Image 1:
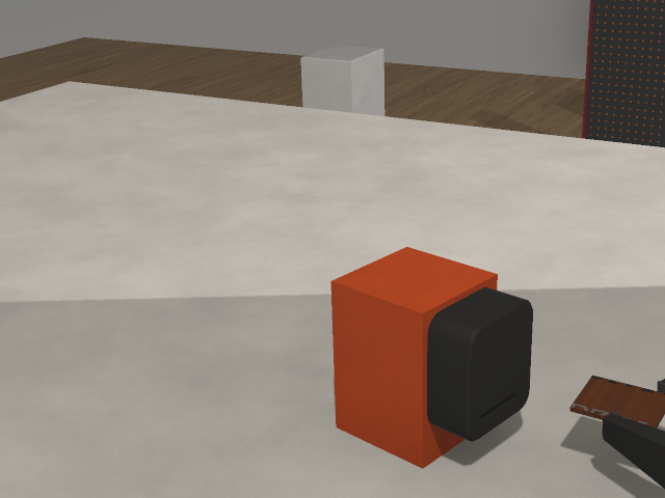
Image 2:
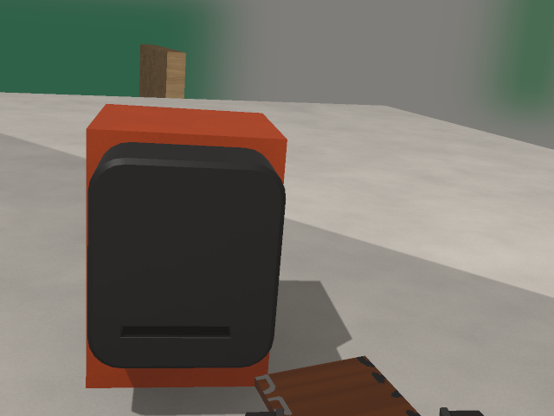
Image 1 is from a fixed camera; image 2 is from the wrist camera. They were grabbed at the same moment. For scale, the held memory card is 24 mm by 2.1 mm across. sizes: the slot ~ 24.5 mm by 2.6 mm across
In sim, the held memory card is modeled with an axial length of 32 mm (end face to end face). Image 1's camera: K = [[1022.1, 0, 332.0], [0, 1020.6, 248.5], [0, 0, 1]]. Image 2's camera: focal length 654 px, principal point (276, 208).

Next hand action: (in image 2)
Swing the held memory card's rear end 10.1° to the left and 2.6° nearer to the camera, pivoting on its leading end. Turn it 5.2° clockwise, as seen from its rear end. Shift the held memory card 26.3 mm to the left and 4.8 mm nearer to the camera. Then guide it straight in.
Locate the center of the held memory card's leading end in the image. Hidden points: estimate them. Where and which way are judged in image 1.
(581, 392)
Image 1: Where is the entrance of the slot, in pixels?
(498, 406)
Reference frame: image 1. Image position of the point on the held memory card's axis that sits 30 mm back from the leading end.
(658, 412)
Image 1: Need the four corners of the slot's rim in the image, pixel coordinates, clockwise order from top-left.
(480, 416), (517, 391), (516, 396), (479, 422)
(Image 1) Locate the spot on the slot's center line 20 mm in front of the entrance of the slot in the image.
(543, 424)
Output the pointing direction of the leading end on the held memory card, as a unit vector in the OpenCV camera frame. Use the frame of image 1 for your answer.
[-0.84, -0.18, 0.51]
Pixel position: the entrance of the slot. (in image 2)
(176, 332)
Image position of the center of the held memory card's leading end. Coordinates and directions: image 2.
(310, 369)
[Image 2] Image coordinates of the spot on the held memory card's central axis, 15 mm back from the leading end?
(341, 411)
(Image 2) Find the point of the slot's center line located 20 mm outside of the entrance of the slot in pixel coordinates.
(177, 378)
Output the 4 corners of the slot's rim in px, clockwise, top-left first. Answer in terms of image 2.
(121, 326), (231, 326), (230, 337), (120, 337)
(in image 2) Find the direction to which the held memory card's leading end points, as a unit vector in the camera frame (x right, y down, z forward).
[-0.33, -0.28, 0.90]
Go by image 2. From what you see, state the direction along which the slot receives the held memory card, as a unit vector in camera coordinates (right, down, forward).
[-0.15, -0.27, 0.95]
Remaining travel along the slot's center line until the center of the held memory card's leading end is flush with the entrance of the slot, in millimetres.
20.0 mm
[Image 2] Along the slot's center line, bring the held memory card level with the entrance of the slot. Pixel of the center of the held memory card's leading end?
(293, 326)
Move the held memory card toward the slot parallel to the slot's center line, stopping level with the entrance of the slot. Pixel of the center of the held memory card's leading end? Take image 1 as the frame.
(537, 376)
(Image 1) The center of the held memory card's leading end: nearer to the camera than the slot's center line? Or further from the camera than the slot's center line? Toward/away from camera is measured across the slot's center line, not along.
further
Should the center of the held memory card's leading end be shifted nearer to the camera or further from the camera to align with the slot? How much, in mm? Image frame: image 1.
nearer, 21.2 mm
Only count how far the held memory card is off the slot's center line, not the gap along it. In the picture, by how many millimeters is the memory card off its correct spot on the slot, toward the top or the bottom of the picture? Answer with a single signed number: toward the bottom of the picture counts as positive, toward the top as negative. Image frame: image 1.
-16.3 mm
